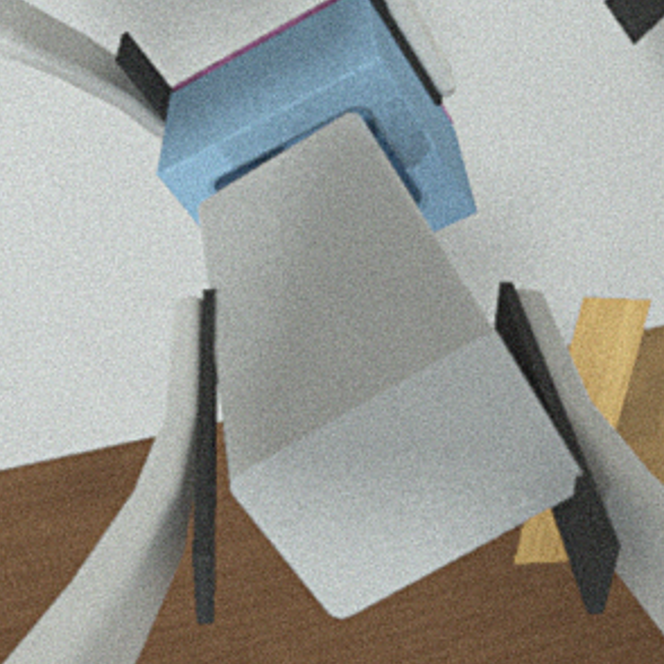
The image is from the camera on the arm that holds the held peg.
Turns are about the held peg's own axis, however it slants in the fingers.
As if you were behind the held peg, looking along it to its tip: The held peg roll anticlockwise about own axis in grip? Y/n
yes
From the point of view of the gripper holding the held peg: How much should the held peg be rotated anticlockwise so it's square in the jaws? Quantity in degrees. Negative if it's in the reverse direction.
-30.5
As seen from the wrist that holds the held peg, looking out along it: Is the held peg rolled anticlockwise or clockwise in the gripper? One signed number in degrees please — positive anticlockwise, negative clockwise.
30.5
